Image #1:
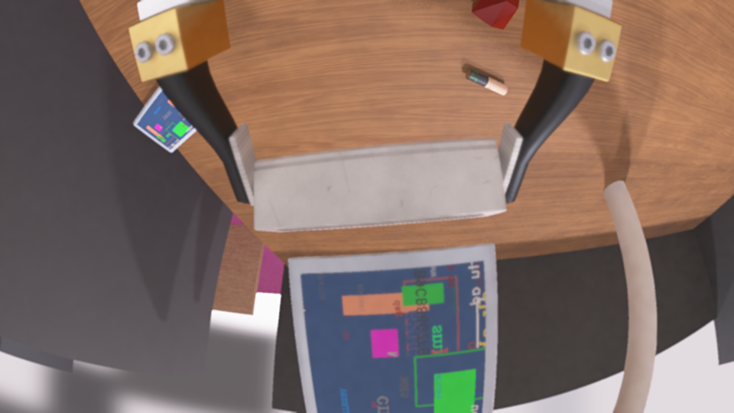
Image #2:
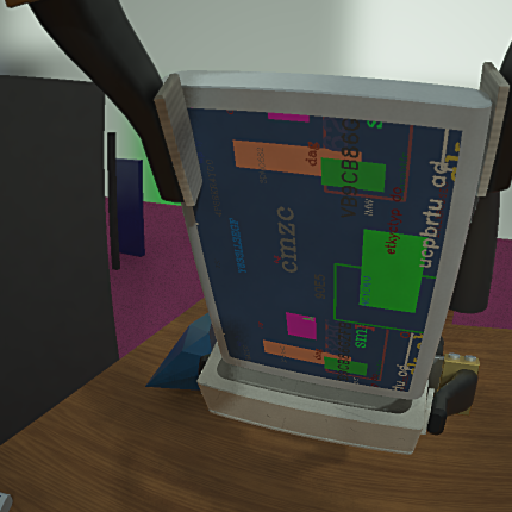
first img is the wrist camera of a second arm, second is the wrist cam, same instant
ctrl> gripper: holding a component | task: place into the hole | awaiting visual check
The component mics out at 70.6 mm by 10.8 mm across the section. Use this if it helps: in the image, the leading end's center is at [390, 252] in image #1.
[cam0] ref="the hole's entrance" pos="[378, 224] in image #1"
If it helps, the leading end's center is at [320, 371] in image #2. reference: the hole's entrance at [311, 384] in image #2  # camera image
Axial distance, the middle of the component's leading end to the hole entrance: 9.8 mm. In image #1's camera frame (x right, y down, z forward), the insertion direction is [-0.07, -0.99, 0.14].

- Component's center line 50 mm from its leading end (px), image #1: [398, 387]
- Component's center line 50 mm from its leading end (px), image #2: [317, 262]
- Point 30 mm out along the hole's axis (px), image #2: [308, 332]
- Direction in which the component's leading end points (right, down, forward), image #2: [0.02, 0.83, 0.55]
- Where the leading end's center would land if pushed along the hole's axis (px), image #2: [320, 386]
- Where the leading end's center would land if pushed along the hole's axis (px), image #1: [388, 223]
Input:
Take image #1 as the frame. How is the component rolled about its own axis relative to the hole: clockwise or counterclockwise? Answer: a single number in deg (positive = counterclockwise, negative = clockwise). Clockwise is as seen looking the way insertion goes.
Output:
0
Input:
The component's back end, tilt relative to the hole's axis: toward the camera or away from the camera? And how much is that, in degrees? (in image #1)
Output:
0°
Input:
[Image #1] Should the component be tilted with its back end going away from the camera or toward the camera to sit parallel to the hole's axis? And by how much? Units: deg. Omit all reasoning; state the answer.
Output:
0°
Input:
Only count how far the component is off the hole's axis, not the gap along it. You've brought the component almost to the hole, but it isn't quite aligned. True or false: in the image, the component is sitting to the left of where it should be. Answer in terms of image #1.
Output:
False
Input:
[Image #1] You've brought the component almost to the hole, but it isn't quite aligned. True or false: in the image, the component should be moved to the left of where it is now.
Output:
True
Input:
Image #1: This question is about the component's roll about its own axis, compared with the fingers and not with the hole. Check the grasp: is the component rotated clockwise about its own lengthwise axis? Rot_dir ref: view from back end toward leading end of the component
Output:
Yes
